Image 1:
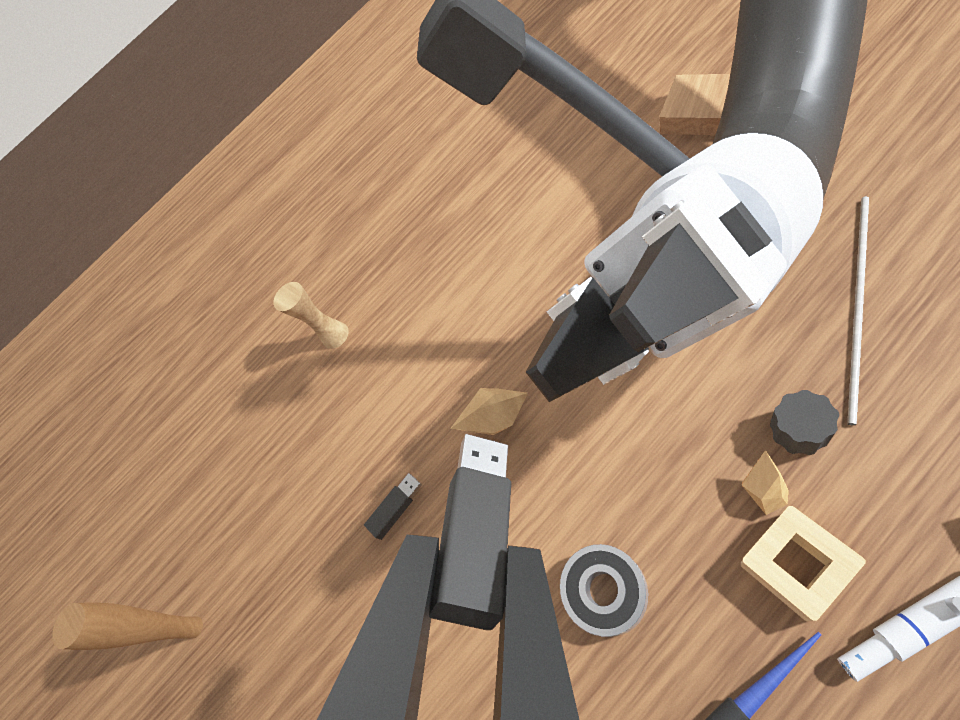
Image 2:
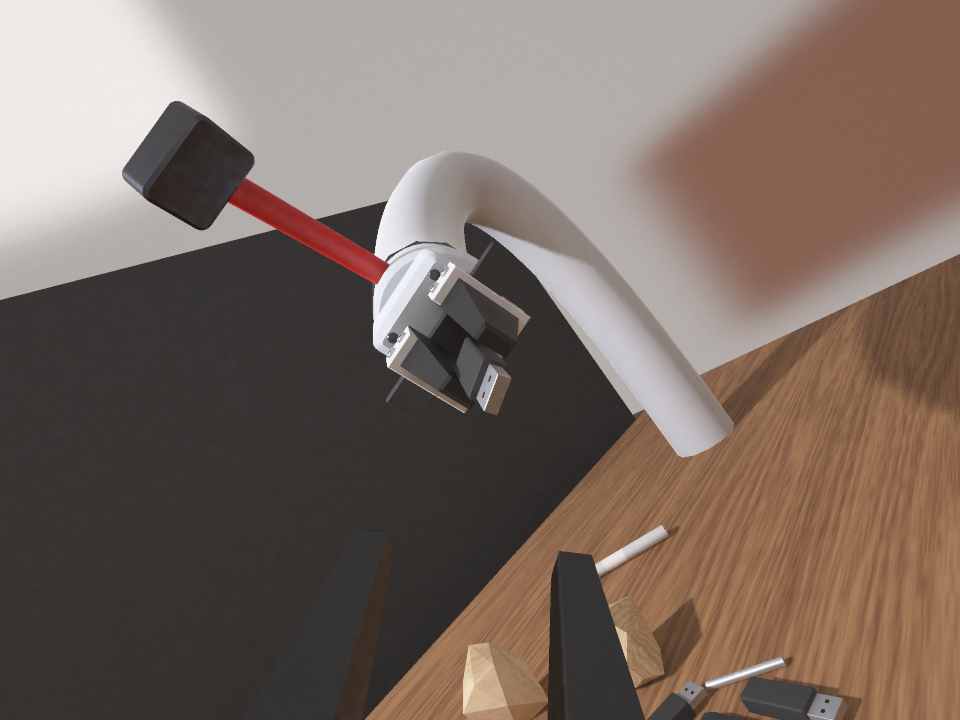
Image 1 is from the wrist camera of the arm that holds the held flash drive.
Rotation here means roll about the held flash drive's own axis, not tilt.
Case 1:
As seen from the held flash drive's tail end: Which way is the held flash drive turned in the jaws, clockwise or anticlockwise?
Clockwise
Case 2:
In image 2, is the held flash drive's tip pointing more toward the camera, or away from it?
Toward
